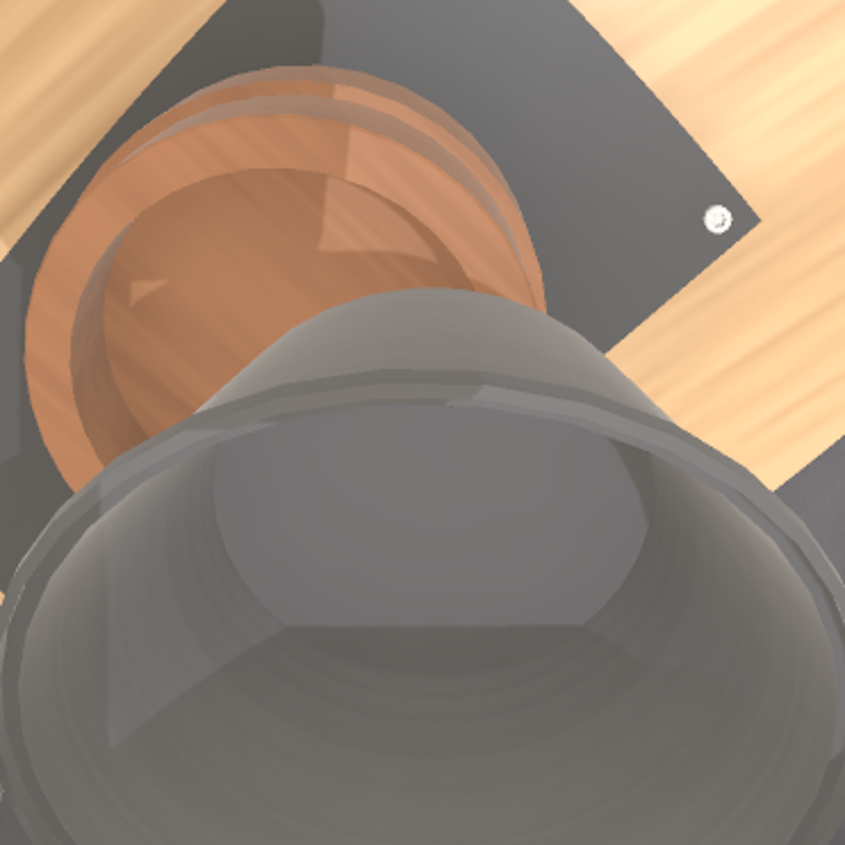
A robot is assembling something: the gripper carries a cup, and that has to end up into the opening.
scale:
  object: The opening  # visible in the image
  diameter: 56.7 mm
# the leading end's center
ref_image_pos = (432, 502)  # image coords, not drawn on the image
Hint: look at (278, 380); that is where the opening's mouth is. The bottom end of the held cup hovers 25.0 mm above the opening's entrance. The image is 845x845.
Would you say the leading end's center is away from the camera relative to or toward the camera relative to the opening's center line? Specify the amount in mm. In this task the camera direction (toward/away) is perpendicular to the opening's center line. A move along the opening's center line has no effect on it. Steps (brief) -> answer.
Leading end at (432, 502), opening at (278, 380)
Gap along the axis ≈ 25.0 mm
Pushed straight in, it lands at (430, 410)
Its miss has a component of 9.6 px away from the camera
Scale that way ≈ 6.98 px/mm
Offset = 9.6 / 6.98 = 1.4 mm
Answer: away, 1.4 mm

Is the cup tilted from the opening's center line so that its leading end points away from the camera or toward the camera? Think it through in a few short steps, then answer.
Leading end at (432, 502)
30 mm back along its center line: (428, 684)
If it were straight, that would be at (436, 668)
The difference has a component of 16.7 px away from the camera
At about 8.91 px/mm, that's 16.7 / 8.91 = 1.9 mm
Its back end leans asin(1.9 / 30) = 4° that way, so its leading end points toward the camera
Answer: toward

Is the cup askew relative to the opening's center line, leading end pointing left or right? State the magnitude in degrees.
right, 1°

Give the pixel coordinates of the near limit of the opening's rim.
(300, 169)

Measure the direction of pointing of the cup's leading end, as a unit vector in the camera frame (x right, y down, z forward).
[0.03, -0.56, 0.83]
